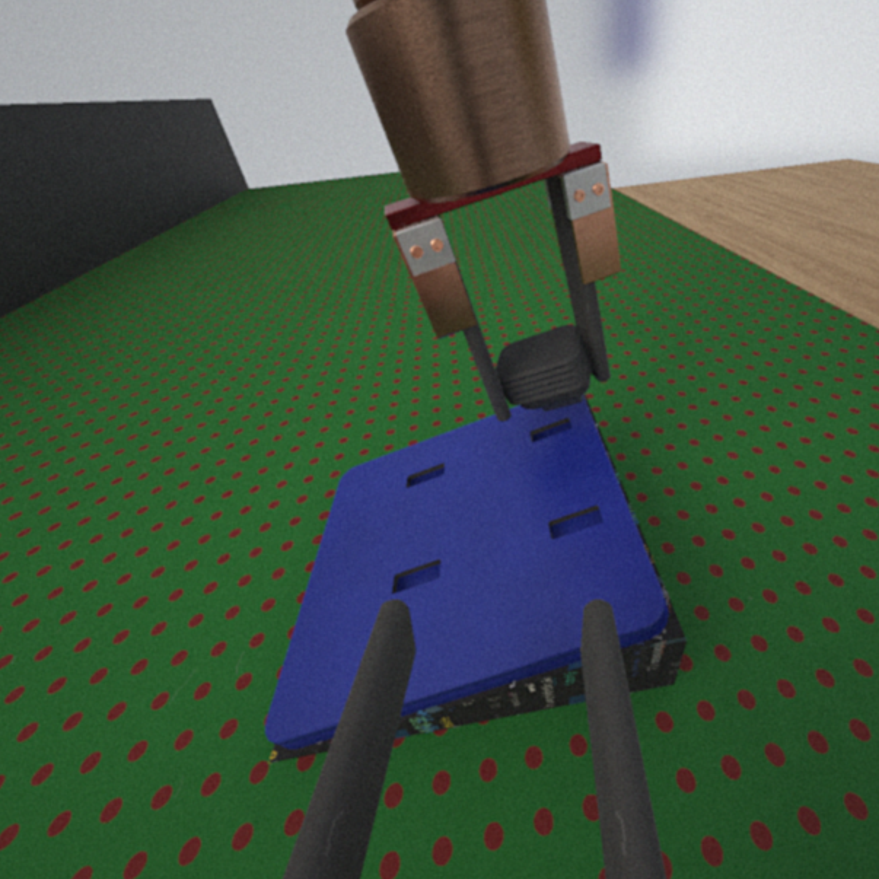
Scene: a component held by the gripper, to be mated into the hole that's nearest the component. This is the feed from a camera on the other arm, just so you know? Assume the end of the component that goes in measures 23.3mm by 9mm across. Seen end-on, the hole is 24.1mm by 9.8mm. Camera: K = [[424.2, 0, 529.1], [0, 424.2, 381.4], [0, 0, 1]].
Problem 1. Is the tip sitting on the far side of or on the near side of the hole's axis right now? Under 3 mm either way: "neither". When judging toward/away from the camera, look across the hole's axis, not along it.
Far side

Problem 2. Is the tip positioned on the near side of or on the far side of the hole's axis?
Far side

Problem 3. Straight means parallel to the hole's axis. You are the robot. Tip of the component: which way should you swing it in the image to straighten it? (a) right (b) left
b

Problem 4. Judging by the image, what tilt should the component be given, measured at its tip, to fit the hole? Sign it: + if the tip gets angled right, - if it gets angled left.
-6°

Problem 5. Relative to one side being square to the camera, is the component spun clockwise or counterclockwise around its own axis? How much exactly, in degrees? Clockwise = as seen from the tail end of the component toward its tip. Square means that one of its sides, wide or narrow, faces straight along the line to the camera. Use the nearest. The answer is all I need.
Clockwise, 22 degrees

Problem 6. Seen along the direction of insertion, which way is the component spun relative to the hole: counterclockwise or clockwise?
It's spun clockwise.

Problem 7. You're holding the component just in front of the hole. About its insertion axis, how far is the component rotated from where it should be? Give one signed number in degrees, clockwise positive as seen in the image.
+15°

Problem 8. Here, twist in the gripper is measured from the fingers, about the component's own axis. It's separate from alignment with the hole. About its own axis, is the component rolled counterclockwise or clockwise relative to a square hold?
Clockwise

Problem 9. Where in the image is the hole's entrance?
(550, 429)

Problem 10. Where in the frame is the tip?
(563, 401)

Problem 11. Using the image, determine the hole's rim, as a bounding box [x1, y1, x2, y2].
[529, 416, 572, 443]

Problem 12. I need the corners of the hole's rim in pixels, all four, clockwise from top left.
(529, 431), (568, 416), (572, 428), (531, 443)

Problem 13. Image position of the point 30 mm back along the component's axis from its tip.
(540, 361)

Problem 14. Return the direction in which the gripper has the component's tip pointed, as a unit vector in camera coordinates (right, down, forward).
[0.43, 0.71, 0.56]

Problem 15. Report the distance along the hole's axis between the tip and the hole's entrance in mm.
11.8 mm

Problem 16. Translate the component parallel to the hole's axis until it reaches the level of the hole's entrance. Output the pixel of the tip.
(569, 416)

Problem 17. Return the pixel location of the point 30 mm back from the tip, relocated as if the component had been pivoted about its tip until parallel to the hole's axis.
(546, 359)
